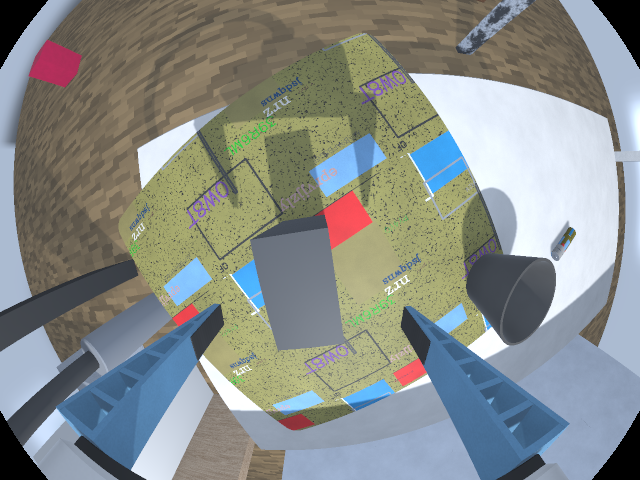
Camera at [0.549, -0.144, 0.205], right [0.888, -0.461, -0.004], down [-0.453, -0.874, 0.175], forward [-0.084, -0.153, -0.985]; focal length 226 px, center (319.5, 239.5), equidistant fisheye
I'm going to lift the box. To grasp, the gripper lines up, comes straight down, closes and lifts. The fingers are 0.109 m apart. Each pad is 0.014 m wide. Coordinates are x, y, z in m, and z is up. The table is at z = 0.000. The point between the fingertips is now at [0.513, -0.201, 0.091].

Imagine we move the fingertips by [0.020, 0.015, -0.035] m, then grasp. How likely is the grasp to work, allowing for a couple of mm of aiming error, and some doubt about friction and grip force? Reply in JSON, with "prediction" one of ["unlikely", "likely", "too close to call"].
{"prediction": "likely"}

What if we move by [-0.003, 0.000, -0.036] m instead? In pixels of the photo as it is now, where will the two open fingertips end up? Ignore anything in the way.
[238, 293] and [383, 295]
